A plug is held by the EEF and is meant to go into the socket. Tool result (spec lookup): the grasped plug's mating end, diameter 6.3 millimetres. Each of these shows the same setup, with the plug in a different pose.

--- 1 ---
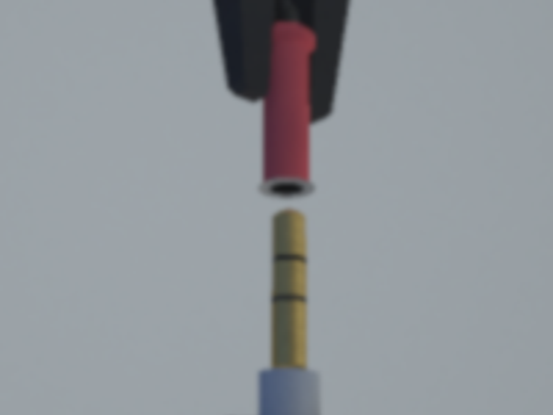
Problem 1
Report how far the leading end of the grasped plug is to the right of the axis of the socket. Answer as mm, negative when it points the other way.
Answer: 0.4
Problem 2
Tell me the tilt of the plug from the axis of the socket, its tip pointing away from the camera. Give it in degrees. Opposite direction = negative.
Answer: 0
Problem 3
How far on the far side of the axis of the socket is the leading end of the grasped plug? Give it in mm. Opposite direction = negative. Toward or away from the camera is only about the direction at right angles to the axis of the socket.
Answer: -8.9

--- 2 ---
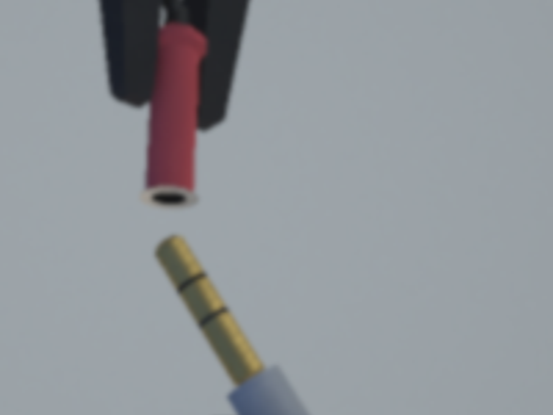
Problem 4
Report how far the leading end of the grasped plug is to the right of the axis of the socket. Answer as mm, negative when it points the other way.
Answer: -0.1
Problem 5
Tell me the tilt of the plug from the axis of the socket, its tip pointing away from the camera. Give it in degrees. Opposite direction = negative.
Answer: 1
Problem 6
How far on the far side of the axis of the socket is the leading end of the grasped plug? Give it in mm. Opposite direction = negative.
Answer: 0.1

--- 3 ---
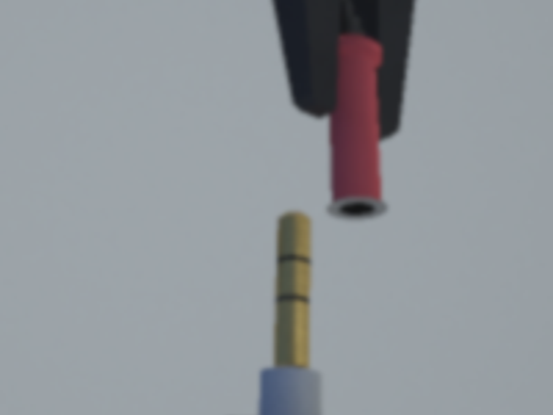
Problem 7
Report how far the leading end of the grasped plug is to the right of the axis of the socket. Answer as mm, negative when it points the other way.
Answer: -11.7
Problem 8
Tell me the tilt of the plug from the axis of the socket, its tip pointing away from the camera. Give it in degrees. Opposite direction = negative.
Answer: 0

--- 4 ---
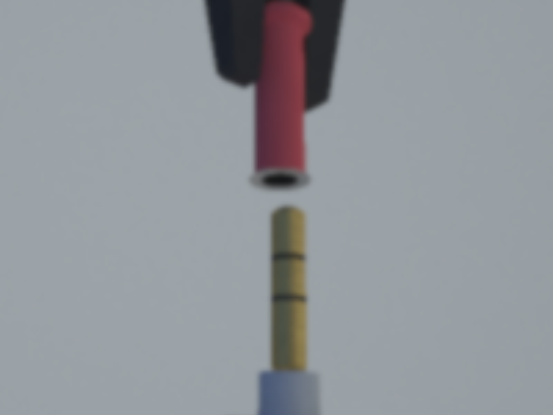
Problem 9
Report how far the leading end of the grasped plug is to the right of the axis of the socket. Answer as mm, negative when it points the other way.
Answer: 1.5
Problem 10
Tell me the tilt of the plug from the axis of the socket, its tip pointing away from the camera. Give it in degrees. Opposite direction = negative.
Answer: -4
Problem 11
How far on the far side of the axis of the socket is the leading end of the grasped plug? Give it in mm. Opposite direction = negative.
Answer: 1.4

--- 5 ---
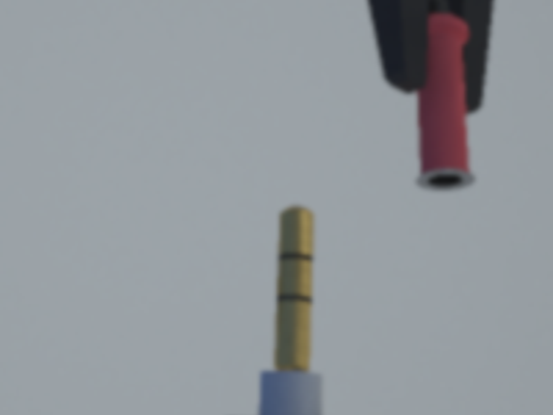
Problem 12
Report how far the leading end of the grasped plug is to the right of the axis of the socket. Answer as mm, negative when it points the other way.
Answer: -27.9
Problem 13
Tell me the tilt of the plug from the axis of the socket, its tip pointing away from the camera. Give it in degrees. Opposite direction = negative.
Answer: -4
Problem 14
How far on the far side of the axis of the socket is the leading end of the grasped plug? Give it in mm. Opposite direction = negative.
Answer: -17.1

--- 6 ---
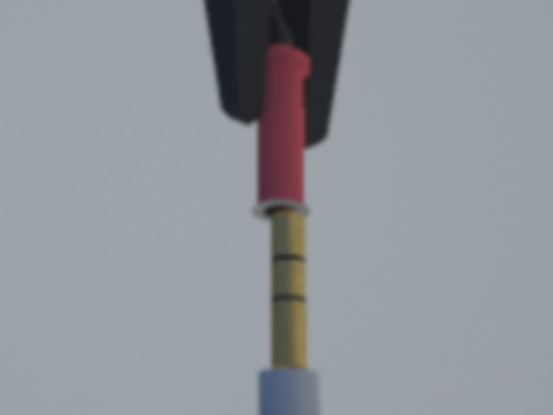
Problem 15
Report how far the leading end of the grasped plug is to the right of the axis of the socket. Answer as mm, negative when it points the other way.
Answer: 1.4
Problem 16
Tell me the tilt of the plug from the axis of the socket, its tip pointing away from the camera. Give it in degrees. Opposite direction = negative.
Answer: -3
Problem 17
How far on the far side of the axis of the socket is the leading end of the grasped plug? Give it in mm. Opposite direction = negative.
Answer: -7.3
